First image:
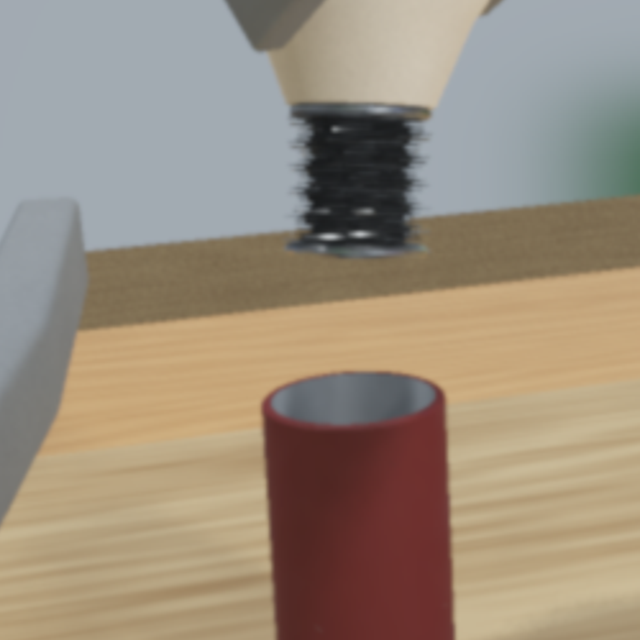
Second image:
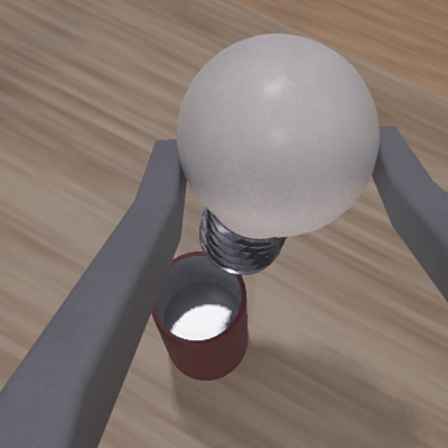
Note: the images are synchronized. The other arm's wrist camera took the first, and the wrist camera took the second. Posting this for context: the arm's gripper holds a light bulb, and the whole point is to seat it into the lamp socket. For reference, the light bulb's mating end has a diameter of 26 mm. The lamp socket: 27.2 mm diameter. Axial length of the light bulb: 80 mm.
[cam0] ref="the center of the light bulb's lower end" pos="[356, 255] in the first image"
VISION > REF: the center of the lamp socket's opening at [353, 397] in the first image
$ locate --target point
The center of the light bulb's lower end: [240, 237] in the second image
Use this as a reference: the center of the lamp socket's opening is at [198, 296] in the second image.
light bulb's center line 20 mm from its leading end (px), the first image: [359, 140]
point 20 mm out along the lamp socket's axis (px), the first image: [347, 279]
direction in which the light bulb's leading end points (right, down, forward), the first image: [-0.03, 1.00, 0.00]
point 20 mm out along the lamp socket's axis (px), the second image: [193, 276]
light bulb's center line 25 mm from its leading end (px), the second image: [255, 197]
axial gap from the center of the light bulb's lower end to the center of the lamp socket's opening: 20 mm
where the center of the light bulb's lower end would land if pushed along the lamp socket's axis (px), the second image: [241, 260]
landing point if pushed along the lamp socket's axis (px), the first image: [361, 365]
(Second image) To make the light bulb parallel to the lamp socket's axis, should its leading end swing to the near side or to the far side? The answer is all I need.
far side
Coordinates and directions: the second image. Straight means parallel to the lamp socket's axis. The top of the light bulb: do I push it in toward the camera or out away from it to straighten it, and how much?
In toward the camera, 3 degrees
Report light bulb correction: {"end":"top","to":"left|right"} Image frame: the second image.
{"end":"top","to":"left"}
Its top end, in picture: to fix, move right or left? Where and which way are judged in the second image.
left
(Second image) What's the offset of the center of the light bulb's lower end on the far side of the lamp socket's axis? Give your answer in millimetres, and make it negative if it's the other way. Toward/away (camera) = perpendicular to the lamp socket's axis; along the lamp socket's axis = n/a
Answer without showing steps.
10
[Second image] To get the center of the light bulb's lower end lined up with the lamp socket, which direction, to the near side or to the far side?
near side
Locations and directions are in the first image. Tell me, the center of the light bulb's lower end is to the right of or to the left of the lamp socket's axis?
right
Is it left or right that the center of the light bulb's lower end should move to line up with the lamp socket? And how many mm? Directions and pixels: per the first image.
2 mm left
